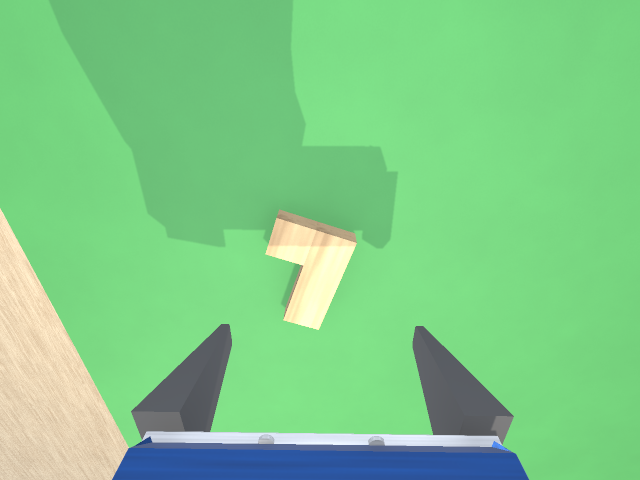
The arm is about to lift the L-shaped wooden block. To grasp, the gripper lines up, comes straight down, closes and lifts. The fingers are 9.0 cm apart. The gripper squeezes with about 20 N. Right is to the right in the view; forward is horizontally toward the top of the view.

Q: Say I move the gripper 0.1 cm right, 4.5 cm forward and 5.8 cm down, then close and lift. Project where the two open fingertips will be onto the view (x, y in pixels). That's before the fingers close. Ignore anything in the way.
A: (247, 204) and (400, 205)

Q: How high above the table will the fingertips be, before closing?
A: 0.6 cm

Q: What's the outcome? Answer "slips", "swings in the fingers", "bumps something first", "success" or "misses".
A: slips
